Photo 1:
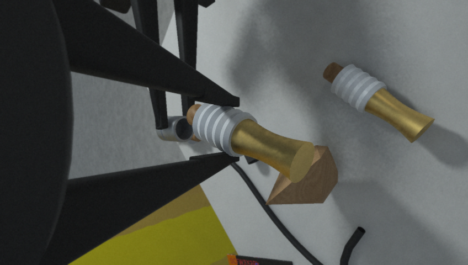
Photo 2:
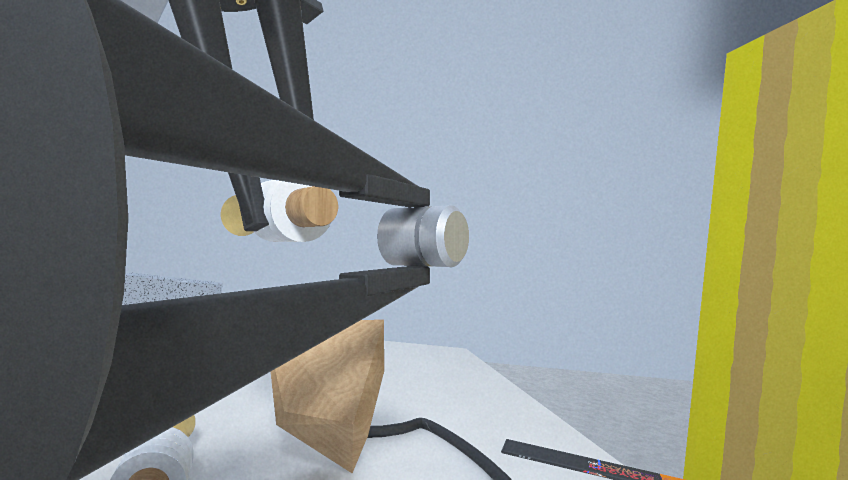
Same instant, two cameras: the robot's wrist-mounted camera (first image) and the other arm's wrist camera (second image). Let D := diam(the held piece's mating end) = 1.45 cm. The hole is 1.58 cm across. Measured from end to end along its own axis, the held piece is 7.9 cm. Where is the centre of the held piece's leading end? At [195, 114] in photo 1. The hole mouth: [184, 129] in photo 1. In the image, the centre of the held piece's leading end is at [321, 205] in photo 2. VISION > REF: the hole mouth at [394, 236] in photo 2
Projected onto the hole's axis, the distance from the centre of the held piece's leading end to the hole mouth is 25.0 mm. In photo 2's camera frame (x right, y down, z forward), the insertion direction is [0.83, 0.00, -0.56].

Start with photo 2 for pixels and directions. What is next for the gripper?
Tilt the held piece's back end 17° towards the camera, pivoting on its tip. Shift the held piece 11.5 mm down in the image and 8.7 mm away from the camera. Then push it straight in.
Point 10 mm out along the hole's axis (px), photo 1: [193, 129]
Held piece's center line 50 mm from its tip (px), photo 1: [254, 141]
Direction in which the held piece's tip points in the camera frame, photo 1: [-0.69, -0.32, 0.65]
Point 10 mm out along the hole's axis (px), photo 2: [371, 236]
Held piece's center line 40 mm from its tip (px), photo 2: [275, 211]
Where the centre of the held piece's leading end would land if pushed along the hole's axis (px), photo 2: [377, 202]
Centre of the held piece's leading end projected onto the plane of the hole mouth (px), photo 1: [172, 115]
